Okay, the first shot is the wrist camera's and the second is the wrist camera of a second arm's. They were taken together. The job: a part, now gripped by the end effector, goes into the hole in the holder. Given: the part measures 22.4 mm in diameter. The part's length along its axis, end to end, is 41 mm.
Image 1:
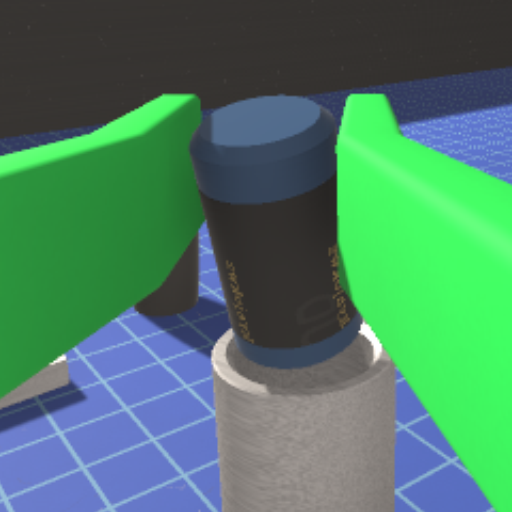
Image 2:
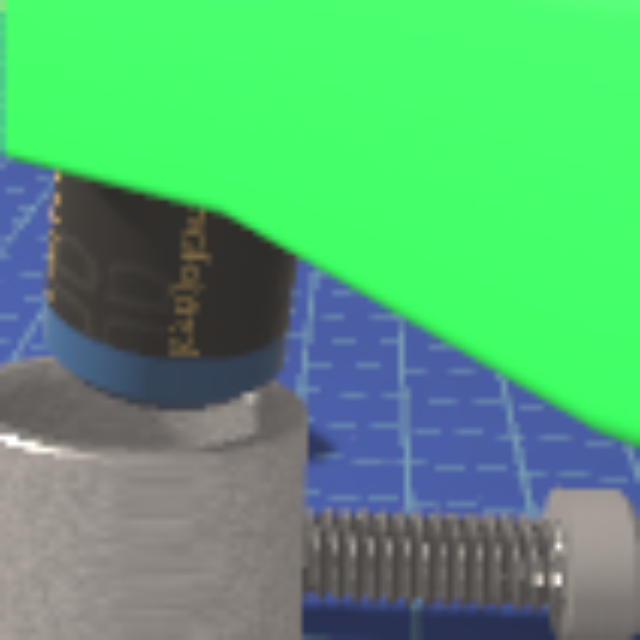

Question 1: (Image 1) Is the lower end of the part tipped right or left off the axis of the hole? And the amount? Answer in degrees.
Right, 7.0°
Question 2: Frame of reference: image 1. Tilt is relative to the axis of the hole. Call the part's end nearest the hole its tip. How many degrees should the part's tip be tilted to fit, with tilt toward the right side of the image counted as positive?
-7.0°
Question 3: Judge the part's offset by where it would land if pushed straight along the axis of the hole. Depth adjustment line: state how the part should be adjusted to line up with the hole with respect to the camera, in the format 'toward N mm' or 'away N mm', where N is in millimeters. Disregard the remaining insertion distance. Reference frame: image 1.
away 4.1 mm
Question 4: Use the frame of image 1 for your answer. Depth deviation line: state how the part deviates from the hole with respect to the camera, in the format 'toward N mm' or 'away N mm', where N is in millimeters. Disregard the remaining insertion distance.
toward 4.1 mm
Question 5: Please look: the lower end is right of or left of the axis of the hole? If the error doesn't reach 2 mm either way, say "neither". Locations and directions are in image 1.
neither
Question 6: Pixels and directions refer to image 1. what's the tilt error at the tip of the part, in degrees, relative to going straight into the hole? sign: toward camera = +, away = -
-10.9°
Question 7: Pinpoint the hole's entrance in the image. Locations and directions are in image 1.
(304, 346)
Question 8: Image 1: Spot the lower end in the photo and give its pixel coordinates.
(300, 333)
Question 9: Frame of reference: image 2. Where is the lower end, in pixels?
(161, 359)
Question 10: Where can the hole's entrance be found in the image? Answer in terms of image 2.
(129, 399)
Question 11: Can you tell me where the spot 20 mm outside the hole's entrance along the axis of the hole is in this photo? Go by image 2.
(133, 191)
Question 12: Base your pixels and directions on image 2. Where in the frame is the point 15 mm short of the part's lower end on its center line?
(176, 211)
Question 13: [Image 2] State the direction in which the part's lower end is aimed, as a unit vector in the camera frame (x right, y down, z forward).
[-0.06, 0.95, 0.32]
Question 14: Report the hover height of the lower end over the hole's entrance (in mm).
4.9 mm
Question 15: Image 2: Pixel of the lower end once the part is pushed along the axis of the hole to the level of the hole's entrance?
(160, 410)
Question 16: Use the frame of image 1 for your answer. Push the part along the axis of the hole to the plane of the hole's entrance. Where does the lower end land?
(301, 358)
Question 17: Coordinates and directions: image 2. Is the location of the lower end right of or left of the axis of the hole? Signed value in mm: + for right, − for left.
2.8
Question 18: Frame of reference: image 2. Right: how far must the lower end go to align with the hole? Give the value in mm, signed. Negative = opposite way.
-2.8
